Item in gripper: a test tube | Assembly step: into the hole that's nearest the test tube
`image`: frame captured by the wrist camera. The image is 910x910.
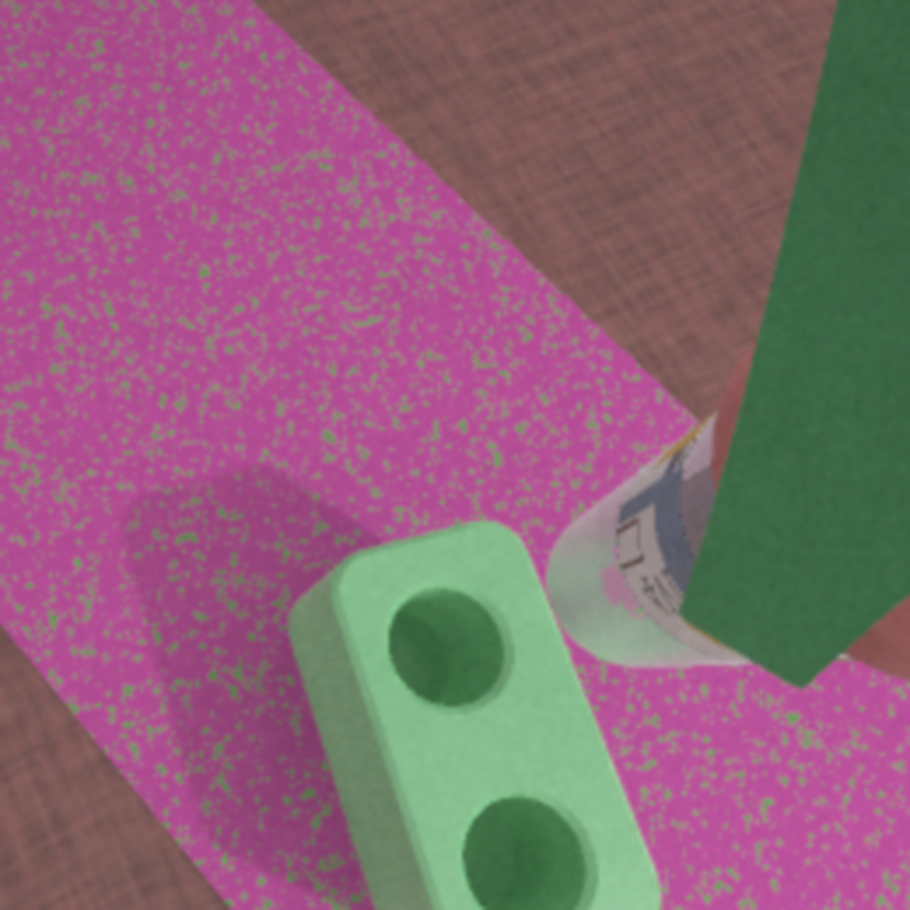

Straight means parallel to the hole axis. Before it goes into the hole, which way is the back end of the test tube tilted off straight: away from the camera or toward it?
The back end is tilted 17° toward the camera.
